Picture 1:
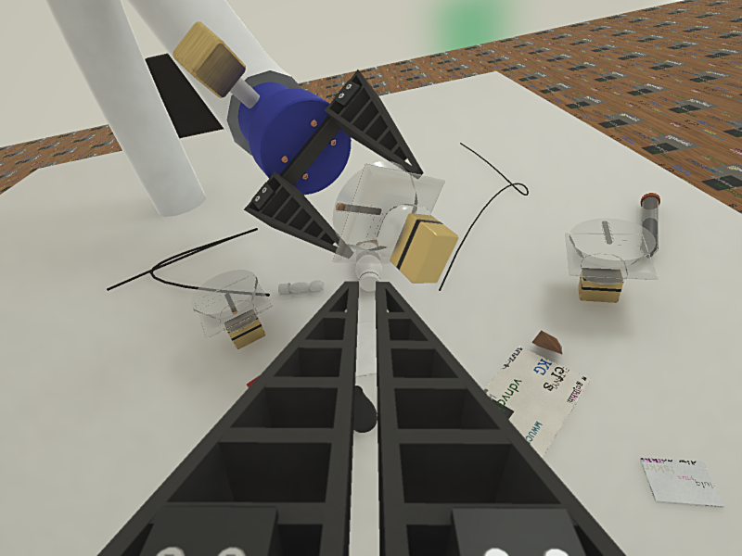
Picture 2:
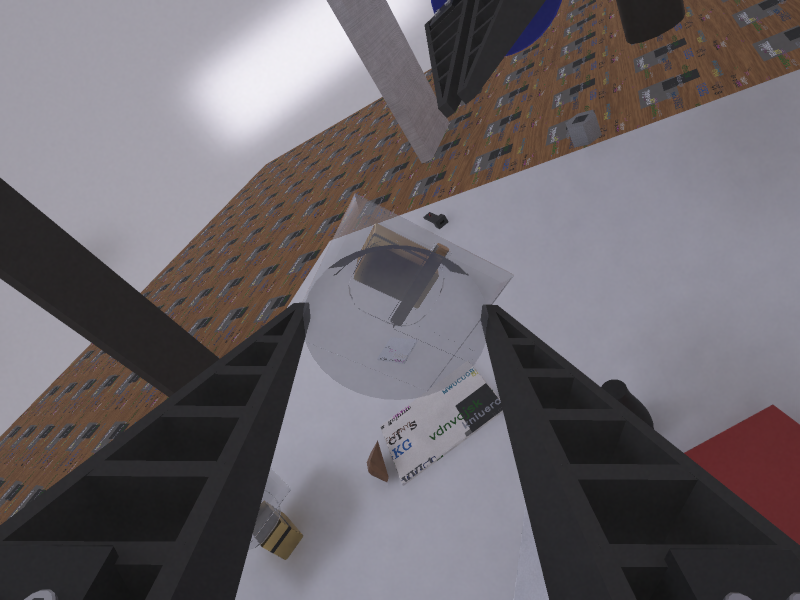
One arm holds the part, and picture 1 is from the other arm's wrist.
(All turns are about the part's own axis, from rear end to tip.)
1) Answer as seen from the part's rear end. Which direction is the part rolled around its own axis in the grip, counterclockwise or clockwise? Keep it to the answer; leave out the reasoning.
clockwise
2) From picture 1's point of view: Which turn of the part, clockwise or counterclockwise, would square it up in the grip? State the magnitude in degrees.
clockwise, 27°
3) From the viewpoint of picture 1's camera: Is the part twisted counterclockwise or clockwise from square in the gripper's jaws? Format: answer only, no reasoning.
counterclockwise
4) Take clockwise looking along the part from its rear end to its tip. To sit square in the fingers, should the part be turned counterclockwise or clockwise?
counterclockwise
